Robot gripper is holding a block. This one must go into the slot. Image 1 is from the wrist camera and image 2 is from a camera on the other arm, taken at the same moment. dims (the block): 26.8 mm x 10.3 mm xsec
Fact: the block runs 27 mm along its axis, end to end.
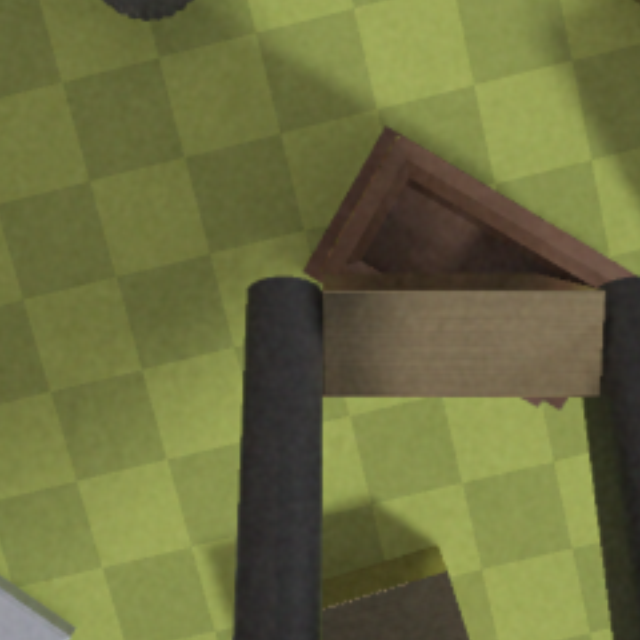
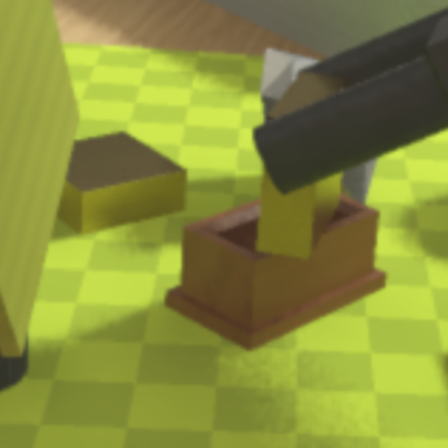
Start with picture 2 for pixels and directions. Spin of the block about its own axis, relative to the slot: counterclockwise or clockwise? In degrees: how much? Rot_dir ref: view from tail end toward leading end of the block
counterclockwise, 29.9°
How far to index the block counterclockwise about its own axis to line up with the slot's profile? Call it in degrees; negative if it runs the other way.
-29.9
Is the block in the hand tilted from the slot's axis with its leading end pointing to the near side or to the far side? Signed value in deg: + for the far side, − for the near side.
0.2
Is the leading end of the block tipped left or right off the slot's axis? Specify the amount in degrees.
left, 0.3°
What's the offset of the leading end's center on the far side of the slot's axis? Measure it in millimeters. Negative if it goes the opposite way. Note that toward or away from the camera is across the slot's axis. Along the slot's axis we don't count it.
-7.9
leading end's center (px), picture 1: (428, 313)
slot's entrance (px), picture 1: (482, 275)
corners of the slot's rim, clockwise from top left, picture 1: (410, 176), (602, 290), (551, 371), (361, 261)
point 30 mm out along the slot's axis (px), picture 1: (541, 294)
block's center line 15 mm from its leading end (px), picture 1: (444, 328)
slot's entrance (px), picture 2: (284, 218)
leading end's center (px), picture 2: (299, 226)
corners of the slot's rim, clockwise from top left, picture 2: (210, 227), (310, 190), (354, 209), (255, 248)
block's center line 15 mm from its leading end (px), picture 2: (305, 156)
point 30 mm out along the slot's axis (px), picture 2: (294, 78)
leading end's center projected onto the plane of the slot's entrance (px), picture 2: (298, 236)
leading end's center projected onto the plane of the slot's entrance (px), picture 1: (426, 311)
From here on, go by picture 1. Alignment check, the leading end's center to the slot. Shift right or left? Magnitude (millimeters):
right, 7.1 mm
